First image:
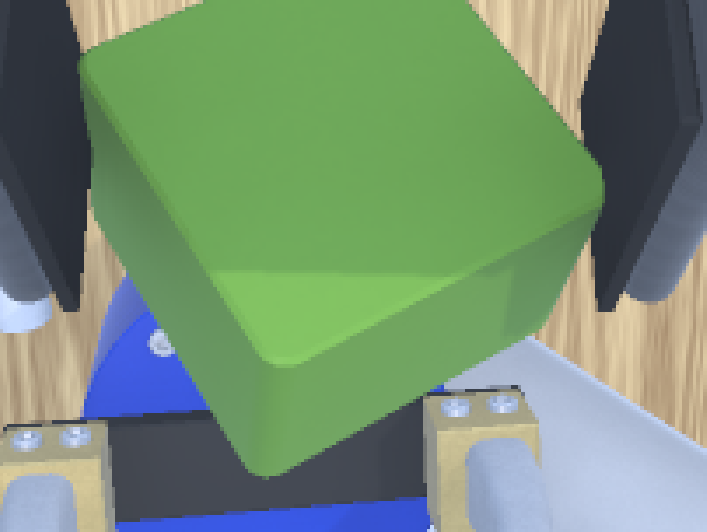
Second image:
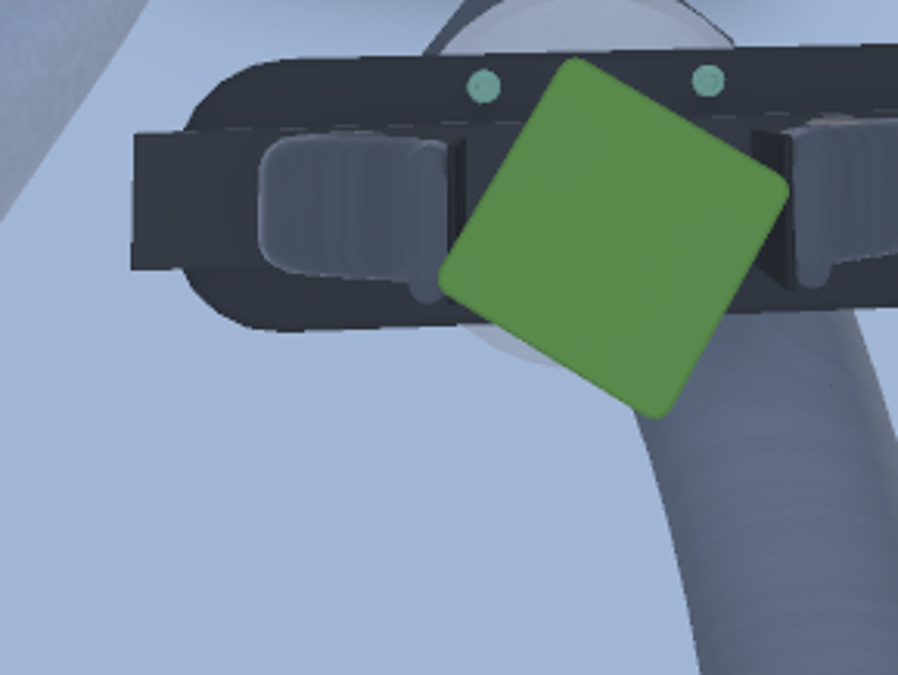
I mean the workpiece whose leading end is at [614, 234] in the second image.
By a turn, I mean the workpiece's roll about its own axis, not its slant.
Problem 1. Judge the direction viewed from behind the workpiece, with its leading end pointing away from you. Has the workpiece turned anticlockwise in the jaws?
Yes

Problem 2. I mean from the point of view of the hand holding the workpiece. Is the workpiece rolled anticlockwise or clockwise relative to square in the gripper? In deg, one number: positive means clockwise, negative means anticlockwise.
-32
